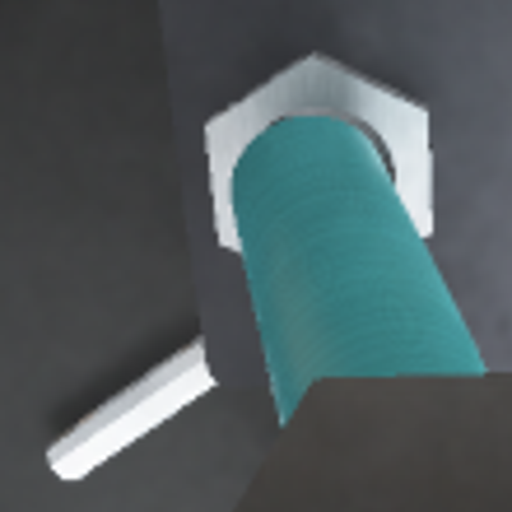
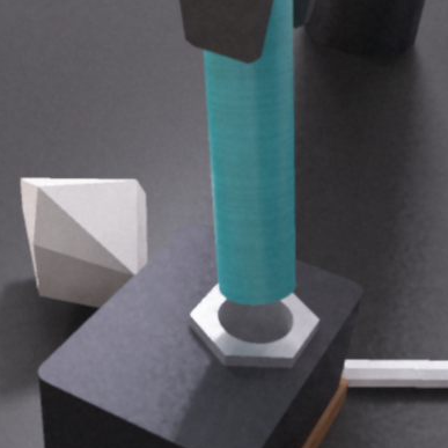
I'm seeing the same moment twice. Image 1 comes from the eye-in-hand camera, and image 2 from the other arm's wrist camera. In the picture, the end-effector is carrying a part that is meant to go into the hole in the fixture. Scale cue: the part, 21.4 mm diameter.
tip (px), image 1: (307, 187)
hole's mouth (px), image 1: (320, 178)
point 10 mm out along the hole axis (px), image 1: (315, 201)
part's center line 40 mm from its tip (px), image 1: (362, 341)
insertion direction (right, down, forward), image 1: [-0.01, -0.58, 0.82]
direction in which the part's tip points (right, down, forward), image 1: [-0.23, -0.64, 0.73]
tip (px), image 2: (256, 286)
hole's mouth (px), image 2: (255, 317)
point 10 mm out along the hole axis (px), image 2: (259, 290)
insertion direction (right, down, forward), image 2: [-0.10, 0.74, 0.66]
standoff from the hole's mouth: 0.0145 m
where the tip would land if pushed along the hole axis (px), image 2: (251, 324)
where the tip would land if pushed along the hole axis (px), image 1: (315, 155)
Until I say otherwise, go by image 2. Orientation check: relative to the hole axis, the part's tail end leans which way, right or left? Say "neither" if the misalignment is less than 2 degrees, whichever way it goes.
left
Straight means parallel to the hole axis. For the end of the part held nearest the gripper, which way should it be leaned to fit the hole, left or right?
right
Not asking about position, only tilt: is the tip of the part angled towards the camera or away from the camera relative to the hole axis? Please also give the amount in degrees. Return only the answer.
towards, 11 degrees
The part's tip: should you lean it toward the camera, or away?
away
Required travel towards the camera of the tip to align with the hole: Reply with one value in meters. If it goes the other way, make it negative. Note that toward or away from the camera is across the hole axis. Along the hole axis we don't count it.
-0.0036
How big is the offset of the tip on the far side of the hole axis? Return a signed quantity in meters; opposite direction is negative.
-0.0036
